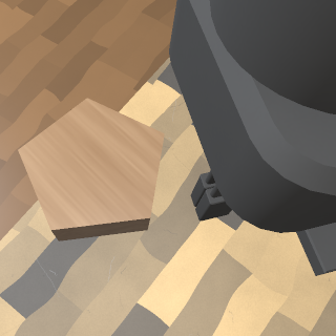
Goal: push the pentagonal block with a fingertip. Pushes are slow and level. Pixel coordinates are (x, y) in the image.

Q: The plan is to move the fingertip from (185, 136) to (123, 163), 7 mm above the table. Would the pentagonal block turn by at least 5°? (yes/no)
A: no
